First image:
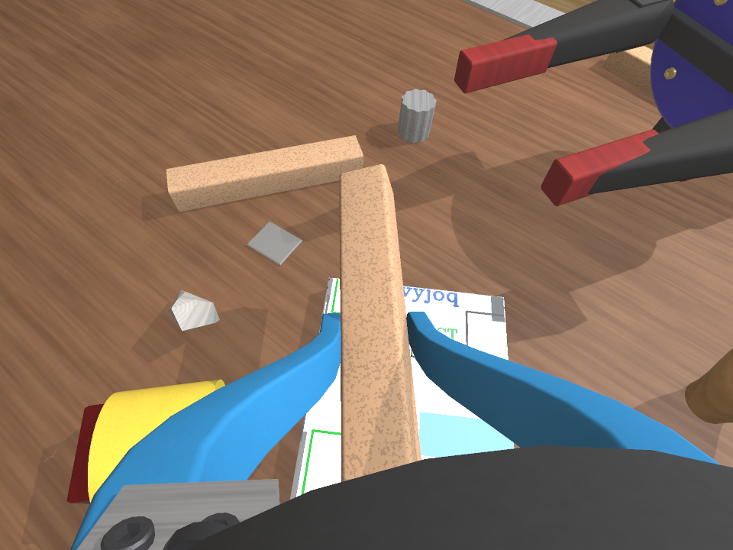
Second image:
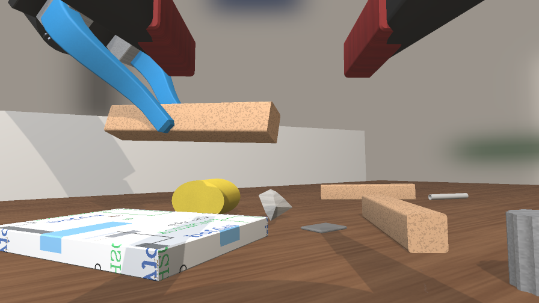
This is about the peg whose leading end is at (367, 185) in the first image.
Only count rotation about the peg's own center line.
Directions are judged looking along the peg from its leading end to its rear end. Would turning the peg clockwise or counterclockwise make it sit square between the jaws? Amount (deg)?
17 deg counterclockwise

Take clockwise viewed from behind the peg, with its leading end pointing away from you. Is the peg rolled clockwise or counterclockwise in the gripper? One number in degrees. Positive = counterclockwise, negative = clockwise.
17
